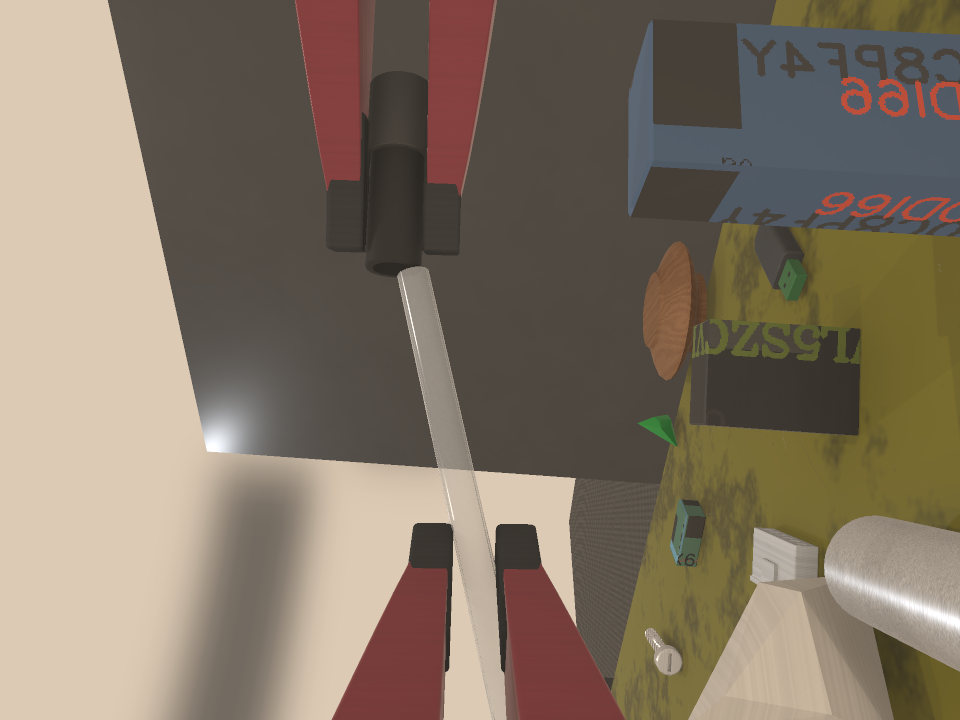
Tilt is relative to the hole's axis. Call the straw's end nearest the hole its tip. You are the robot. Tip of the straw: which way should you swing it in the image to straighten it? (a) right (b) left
a
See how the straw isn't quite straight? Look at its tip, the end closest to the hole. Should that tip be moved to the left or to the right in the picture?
Right
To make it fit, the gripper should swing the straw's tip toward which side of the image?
Right
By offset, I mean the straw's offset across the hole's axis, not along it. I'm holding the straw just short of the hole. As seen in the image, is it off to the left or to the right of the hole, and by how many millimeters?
To the right, 5 mm
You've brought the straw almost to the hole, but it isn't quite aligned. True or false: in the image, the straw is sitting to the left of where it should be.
False
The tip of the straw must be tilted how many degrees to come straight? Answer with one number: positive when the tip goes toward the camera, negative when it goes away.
+6°
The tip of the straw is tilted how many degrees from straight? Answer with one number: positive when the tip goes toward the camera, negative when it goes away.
-6°
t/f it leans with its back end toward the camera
true
